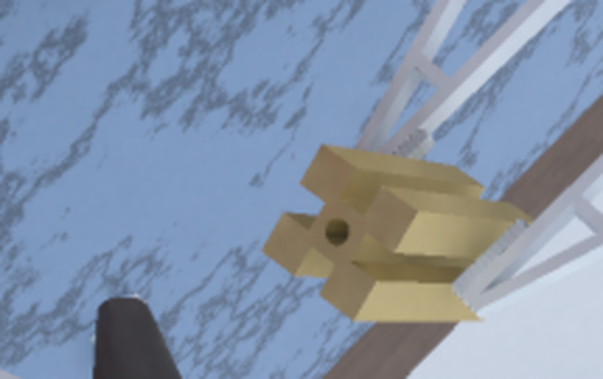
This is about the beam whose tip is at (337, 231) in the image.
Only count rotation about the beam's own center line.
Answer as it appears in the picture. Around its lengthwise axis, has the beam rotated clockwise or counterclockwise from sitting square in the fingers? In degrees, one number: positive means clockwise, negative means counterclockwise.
-8
